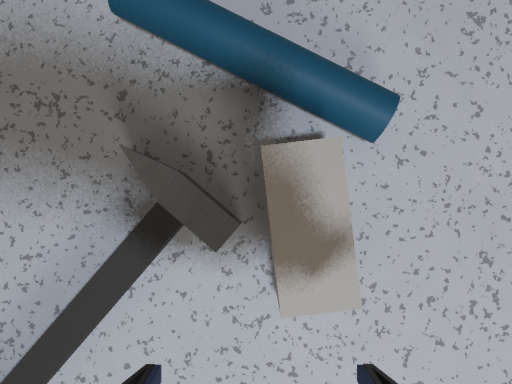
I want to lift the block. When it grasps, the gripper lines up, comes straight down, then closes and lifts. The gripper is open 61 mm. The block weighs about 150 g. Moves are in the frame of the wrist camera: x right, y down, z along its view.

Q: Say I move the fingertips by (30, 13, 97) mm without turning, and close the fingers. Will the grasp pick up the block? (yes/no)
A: no

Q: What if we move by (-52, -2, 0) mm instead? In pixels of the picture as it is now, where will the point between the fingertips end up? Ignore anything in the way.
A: (93, 365)

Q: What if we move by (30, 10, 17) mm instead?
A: (341, 375)

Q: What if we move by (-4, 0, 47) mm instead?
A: (250, 318)
